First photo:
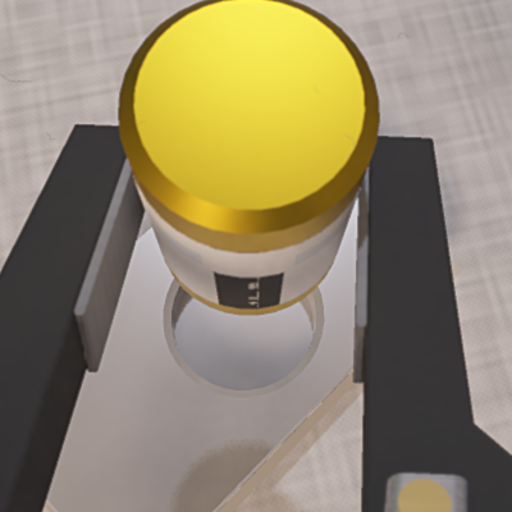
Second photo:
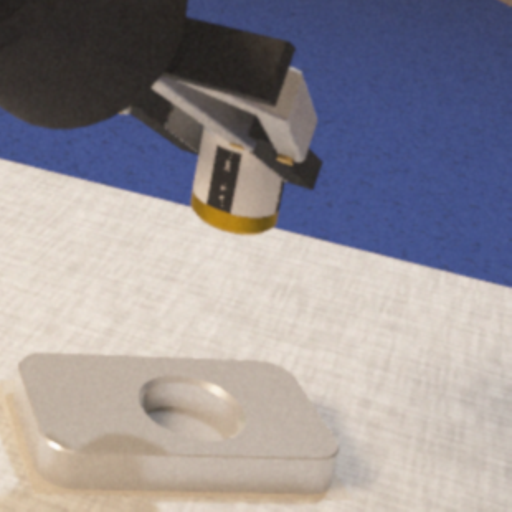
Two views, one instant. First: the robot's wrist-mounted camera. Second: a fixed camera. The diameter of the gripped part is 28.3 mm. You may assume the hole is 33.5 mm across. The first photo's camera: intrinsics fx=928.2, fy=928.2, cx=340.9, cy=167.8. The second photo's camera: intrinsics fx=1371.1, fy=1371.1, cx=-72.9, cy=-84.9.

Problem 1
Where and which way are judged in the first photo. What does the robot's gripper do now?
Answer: It's lined up and straight, so push it straight in.
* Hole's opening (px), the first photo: (244, 315)
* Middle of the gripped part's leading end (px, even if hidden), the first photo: (250, 228)
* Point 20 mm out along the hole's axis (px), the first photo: (244, 297)
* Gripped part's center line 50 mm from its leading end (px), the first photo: (250, 101)
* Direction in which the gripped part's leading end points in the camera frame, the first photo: [-0.09, 0.33, 0.94]
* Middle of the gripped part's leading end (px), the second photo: (232, 217)
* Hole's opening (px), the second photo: (191, 407)
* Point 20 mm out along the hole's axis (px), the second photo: (201, 355)
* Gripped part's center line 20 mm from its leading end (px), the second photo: (242, 162)
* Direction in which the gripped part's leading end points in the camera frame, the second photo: [-0.12, 0.96, 0.24]
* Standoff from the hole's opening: 72.1 mm
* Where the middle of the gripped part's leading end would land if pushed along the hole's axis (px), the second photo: (194, 407)
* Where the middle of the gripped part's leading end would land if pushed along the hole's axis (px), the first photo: (248, 313)
